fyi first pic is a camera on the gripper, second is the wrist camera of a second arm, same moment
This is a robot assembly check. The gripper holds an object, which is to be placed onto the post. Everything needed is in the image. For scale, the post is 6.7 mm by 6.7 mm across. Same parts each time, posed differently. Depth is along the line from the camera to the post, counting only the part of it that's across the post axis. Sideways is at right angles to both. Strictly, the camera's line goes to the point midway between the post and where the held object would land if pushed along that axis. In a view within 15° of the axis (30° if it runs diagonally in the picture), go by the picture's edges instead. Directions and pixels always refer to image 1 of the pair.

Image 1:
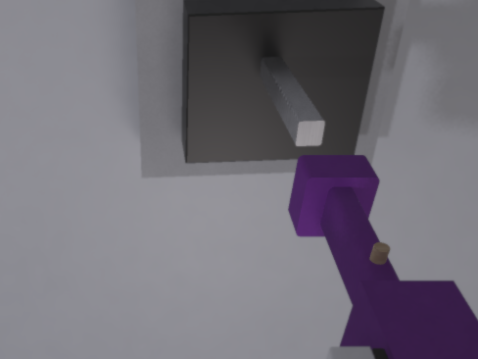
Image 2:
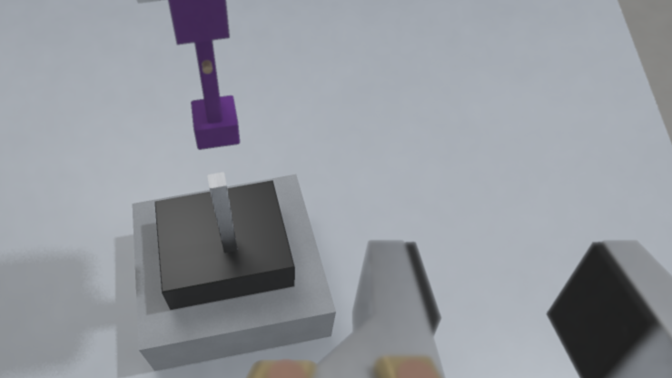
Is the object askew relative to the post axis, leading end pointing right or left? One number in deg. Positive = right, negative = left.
3
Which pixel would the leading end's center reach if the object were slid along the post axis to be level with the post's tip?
(297, 133)
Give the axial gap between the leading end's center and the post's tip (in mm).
26.8 mm

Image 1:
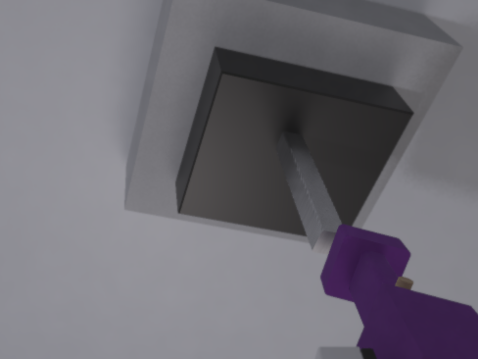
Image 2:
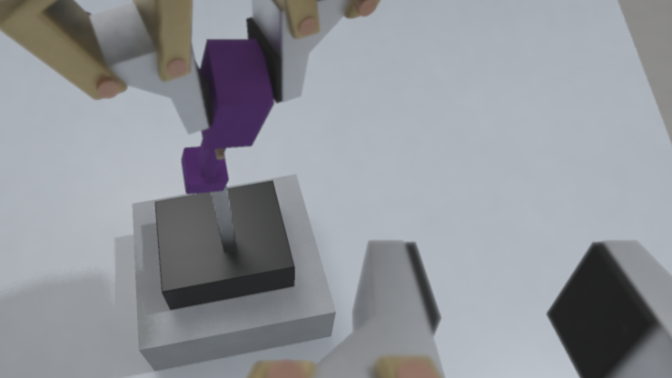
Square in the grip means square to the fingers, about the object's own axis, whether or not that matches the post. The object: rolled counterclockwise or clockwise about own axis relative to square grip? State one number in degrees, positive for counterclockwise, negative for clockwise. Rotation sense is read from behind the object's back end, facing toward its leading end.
-12
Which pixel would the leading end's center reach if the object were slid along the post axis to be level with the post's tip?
(351, 241)
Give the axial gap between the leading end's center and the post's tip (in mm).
7.2 mm

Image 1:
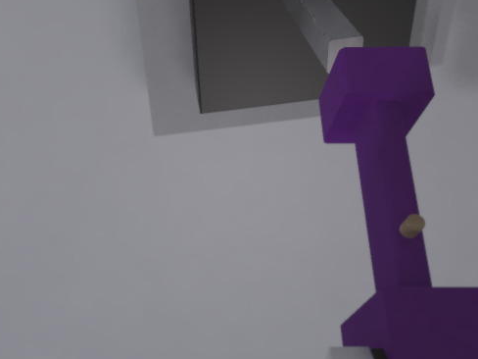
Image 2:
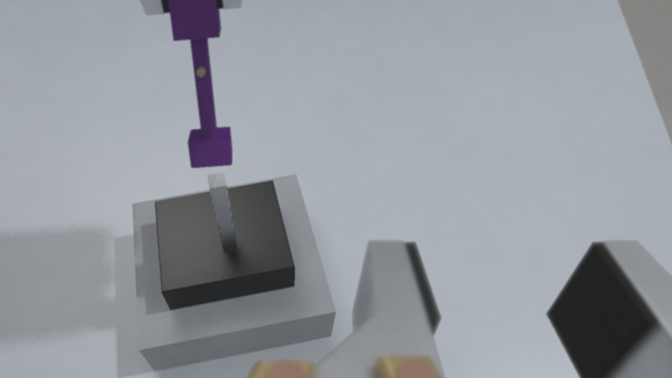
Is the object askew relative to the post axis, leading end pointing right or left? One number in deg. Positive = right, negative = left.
0
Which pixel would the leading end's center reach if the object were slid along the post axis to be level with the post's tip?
(346, 45)
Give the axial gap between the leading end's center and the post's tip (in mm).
15.2 mm

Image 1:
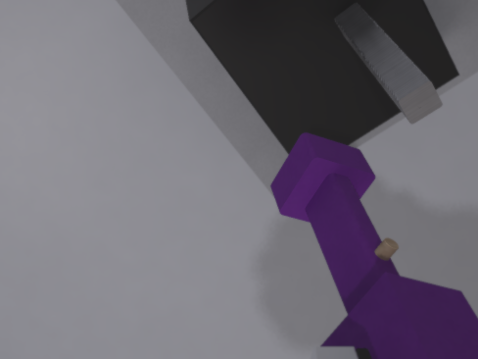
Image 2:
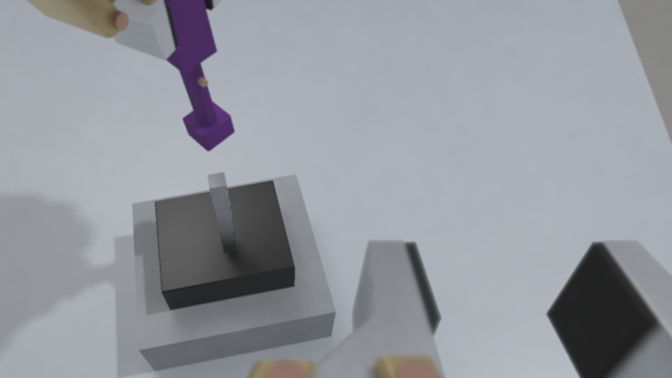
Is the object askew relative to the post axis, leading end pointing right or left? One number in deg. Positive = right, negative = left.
0
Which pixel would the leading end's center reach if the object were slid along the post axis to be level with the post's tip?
(313, 166)
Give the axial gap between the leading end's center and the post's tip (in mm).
1.2 mm

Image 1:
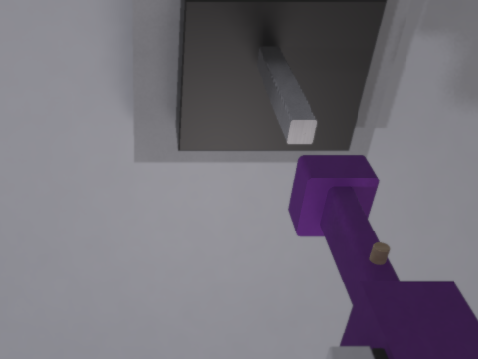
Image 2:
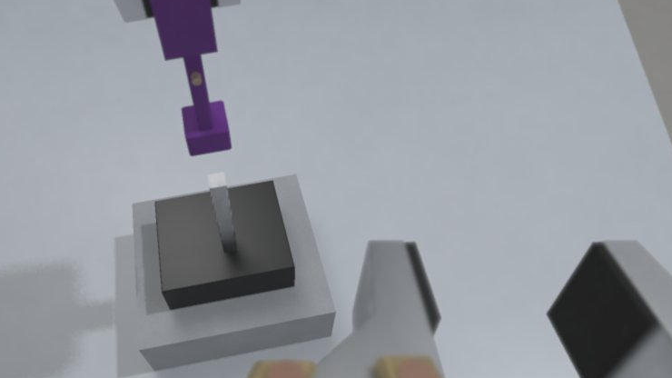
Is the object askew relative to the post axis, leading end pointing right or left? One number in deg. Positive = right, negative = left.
0
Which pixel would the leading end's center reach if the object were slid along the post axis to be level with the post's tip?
(302, 132)
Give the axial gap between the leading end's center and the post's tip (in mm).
24.8 mm
